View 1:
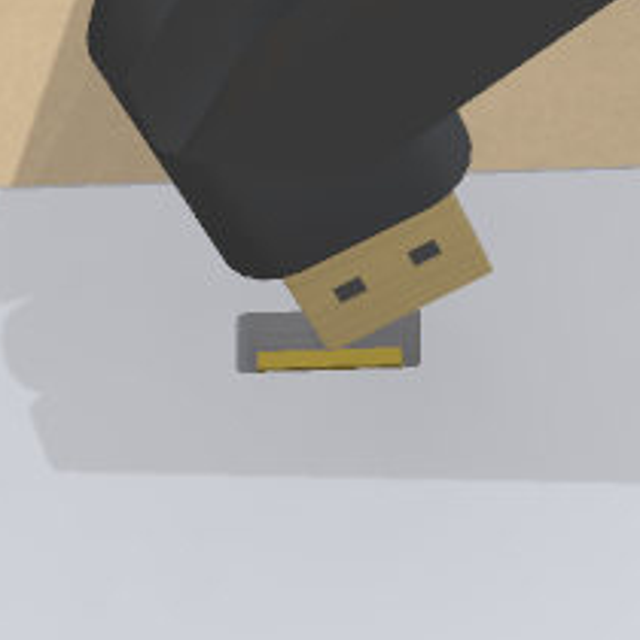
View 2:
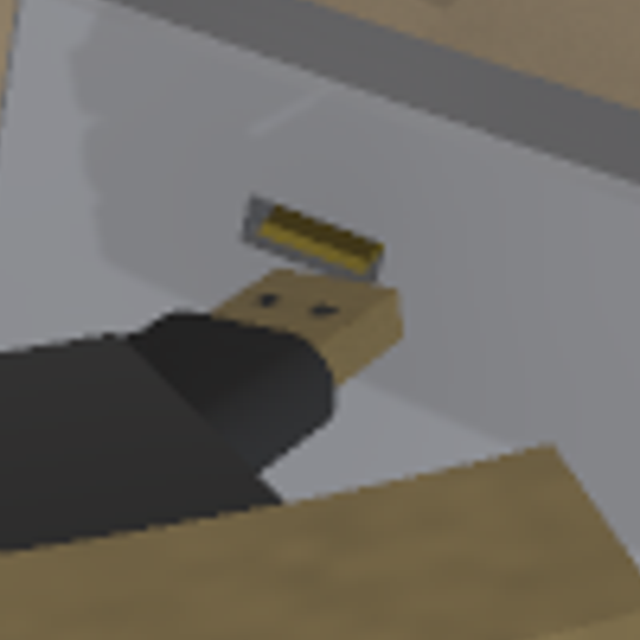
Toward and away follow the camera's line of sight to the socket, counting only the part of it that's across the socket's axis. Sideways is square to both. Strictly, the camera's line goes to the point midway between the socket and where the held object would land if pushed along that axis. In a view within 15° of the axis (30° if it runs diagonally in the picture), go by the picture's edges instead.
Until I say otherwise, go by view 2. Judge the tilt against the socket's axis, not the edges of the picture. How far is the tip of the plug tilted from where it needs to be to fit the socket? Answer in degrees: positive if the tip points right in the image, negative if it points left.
+11.5°
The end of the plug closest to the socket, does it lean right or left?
It leans right.
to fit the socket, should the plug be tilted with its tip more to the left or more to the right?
left
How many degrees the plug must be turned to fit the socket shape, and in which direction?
20.3° clockwise
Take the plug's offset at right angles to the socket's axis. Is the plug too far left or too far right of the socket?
right
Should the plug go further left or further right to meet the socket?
left
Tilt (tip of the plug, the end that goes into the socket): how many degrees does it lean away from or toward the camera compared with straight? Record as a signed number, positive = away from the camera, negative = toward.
-8.4°
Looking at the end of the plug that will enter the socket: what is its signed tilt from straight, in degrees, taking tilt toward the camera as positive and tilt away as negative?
8.4°
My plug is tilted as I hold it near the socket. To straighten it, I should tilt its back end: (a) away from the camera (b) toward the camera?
b
